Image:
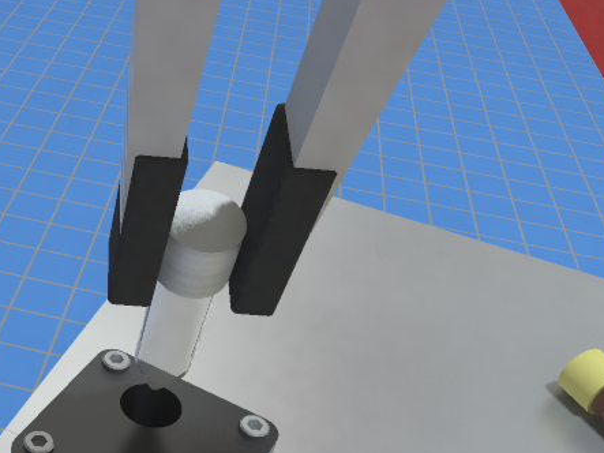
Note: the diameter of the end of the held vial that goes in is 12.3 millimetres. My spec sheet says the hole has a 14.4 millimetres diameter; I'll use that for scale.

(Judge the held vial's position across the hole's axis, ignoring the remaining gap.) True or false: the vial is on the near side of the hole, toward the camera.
False
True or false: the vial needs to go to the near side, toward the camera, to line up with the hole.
True
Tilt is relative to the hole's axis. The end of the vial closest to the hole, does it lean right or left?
It leans left.
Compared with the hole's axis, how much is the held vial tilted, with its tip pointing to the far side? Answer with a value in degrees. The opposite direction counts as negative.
+16
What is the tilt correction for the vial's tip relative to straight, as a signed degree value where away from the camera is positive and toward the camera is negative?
-16°
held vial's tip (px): x=155, y=384
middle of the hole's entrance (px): x=151, y=405
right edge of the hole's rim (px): x=182, y=411
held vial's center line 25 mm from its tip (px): x=174, y=321
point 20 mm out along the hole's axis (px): x=164, y=338
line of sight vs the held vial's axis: 32 degrees
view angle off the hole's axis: 47 degrees
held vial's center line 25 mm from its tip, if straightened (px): x=173, y=296
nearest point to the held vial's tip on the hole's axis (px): x=154, y=387
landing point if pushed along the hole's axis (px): x=151, y=401
